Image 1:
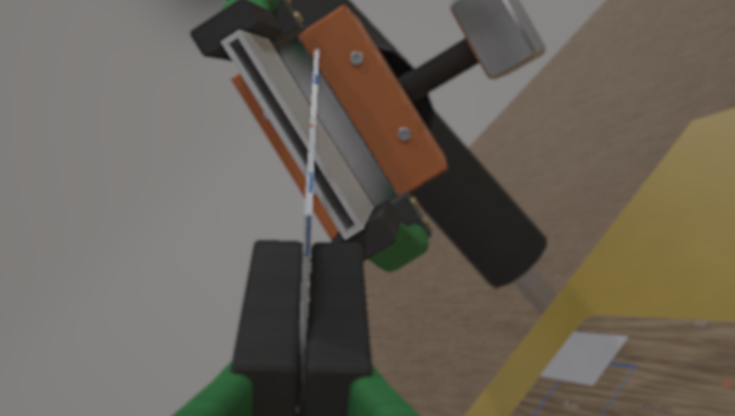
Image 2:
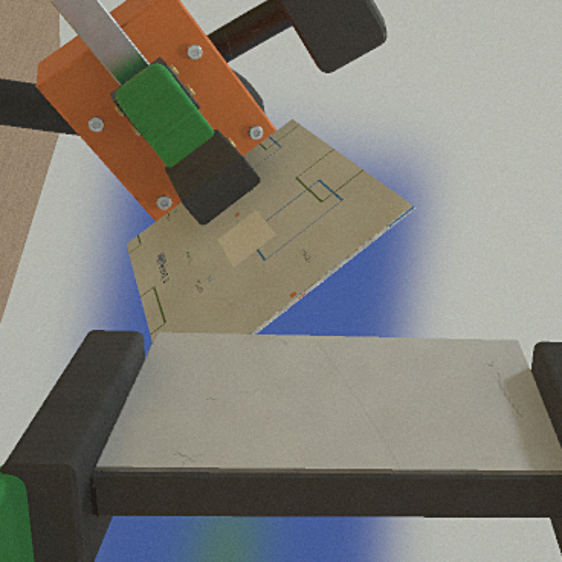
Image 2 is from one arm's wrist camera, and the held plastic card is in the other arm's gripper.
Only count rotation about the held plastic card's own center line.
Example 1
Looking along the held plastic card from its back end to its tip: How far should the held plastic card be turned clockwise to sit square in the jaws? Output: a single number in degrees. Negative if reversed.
0
